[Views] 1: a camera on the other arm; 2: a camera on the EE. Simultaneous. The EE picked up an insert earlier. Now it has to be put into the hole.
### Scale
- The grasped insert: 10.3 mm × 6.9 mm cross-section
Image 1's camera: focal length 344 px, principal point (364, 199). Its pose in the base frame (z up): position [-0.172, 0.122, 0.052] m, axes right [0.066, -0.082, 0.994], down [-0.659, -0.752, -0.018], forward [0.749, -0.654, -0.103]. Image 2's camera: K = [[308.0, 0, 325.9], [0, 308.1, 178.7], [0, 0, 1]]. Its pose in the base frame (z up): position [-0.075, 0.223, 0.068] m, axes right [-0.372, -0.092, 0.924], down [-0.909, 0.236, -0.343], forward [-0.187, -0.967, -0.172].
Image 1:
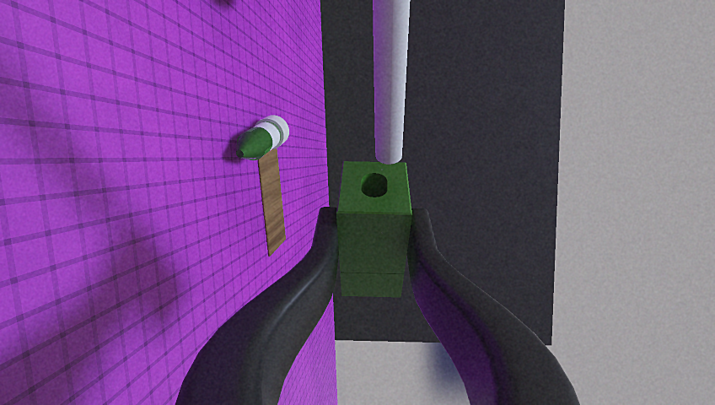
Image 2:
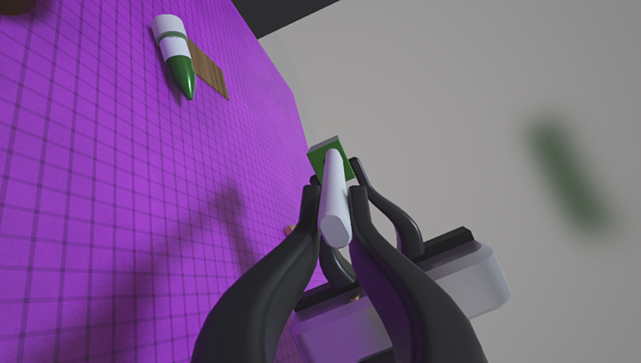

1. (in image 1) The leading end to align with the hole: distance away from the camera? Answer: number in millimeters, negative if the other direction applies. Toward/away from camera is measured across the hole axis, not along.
-4.3
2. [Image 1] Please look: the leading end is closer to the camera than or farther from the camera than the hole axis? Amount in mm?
farther, 4.3 mm
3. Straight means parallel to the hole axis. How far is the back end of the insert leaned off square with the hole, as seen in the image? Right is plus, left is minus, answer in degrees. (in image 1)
-2°
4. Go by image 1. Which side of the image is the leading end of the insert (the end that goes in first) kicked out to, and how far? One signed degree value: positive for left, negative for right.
-2°
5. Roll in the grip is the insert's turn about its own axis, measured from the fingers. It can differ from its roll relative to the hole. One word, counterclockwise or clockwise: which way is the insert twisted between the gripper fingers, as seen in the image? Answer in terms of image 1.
counterclockwise
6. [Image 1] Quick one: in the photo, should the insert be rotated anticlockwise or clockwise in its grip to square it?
It should be rotated clockwise in its grip.
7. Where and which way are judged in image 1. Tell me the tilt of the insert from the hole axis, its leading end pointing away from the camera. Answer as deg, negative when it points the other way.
4
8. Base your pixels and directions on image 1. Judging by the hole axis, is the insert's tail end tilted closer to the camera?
yes
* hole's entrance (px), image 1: (374, 184)
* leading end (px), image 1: (388, 154)
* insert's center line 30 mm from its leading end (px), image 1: (390, 35)
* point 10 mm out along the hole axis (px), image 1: (375, 153)
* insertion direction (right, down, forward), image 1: [-0.01, 0.75, 0.66]
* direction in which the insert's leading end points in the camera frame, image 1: [0.04, 0.71, 0.70]
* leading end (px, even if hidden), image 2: (334, 157)
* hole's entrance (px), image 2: (331, 165)
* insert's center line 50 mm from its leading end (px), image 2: (334, 188)
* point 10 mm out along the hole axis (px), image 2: (331, 169)
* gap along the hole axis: 7.2 mm
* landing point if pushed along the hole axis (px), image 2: (334, 156)
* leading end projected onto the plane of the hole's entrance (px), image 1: (386, 175)
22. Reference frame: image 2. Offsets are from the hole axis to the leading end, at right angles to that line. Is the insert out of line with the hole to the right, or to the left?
right
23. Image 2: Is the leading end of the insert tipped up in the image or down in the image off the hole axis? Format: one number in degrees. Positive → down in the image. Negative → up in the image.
-4
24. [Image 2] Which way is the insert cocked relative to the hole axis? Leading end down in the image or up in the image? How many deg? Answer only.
up, 4 degrees
